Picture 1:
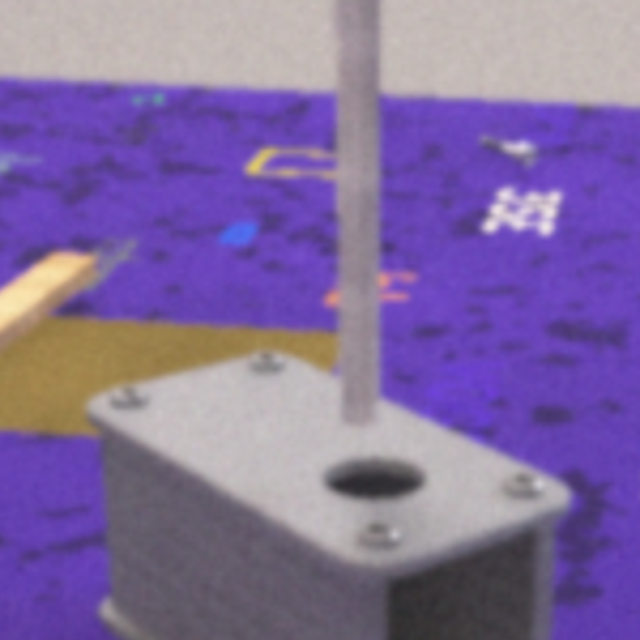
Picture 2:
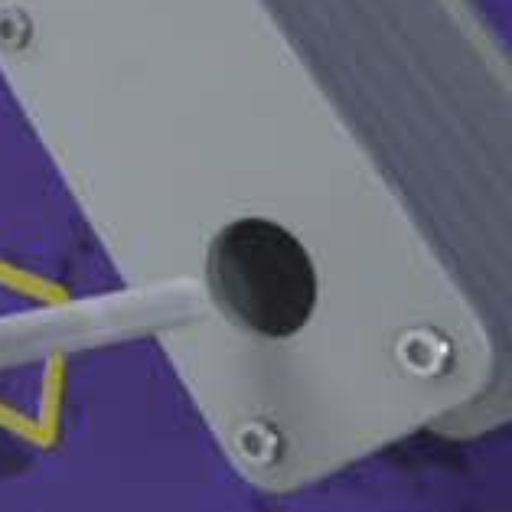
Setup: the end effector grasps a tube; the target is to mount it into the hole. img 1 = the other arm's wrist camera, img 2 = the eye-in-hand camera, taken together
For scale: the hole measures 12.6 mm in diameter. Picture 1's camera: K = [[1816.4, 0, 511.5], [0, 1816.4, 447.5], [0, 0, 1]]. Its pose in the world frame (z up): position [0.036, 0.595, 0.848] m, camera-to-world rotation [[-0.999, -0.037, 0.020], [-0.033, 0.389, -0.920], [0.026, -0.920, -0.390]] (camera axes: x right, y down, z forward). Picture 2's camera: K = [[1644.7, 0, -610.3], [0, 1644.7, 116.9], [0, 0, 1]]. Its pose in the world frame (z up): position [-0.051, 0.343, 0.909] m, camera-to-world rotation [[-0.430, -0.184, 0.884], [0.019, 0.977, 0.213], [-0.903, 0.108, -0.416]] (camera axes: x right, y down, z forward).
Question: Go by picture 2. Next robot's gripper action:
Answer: It's lined up and straight, so slide it straight in.
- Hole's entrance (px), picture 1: (374, 478)
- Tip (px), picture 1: (360, 418)
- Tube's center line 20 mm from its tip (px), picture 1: (359, 254)
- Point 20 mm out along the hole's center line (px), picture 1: (374, 319)
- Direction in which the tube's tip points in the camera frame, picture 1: [-0.03, 0.92, 0.39]
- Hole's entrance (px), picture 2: (259, 278)
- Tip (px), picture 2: (189, 300)
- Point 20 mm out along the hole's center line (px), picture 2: (119, 309)
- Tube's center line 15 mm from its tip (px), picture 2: (81, 324)
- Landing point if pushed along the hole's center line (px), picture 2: (245, 288)
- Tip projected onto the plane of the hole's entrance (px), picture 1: (361, 482)
